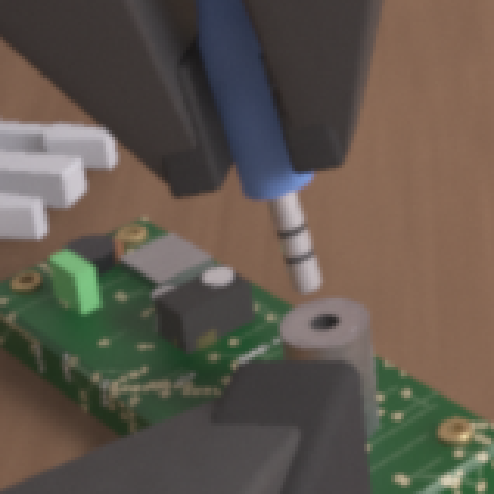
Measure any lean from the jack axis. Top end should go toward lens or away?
toward

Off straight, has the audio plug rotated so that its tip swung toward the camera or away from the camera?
Toward the camera

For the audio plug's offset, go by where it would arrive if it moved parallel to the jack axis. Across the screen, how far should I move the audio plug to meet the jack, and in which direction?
1 mm to the right

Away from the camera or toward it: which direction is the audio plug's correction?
Away from the camera.

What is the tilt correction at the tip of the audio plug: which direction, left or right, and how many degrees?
Left, 8°

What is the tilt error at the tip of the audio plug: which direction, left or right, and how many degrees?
Right, 8°

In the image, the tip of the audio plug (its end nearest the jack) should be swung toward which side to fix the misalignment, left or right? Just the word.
left
